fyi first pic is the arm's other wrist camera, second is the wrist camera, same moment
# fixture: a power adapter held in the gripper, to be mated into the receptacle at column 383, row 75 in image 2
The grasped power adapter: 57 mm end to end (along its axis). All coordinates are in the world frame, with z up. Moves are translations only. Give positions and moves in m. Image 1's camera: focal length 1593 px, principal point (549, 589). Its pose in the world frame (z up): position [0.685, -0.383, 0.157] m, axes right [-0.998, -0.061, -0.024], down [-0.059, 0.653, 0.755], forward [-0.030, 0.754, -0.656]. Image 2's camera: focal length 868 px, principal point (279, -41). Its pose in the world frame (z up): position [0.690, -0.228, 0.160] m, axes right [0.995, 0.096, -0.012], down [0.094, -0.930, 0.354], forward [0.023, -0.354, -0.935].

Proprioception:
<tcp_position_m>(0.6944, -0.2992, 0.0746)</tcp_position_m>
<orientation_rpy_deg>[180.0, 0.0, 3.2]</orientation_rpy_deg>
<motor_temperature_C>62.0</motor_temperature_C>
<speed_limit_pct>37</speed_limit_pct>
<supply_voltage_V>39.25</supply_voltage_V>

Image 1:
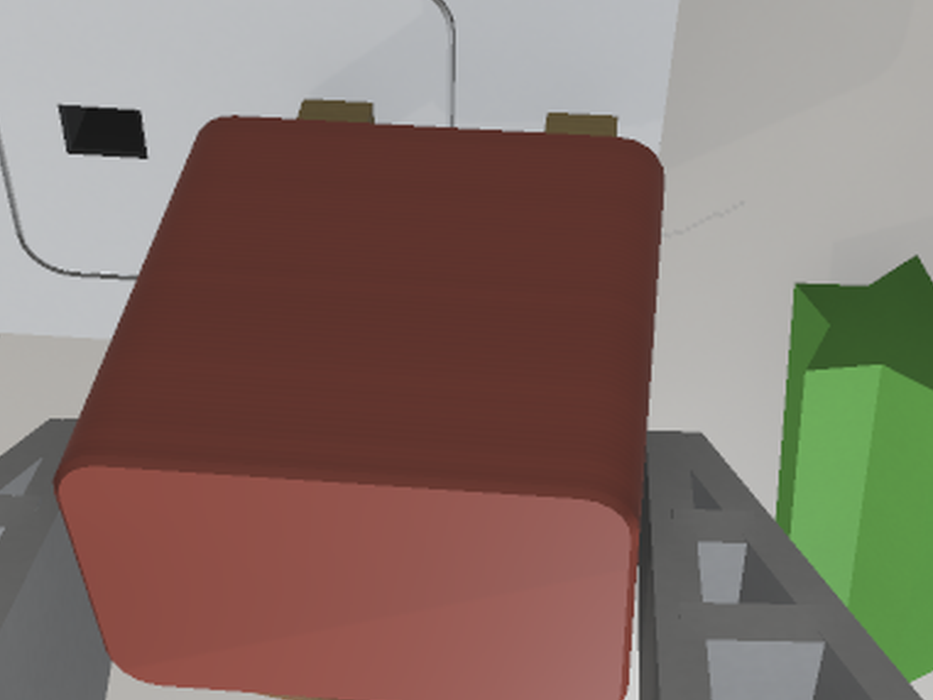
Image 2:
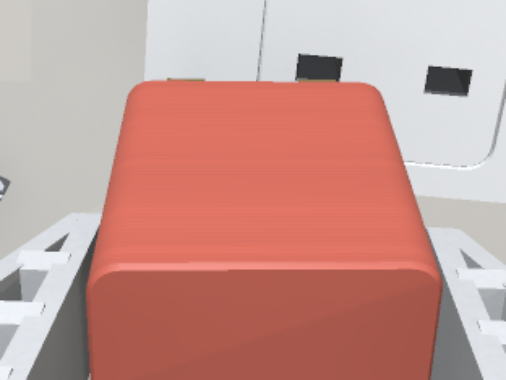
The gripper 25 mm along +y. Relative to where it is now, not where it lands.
(0.0000, 0.0250, 0.0000)
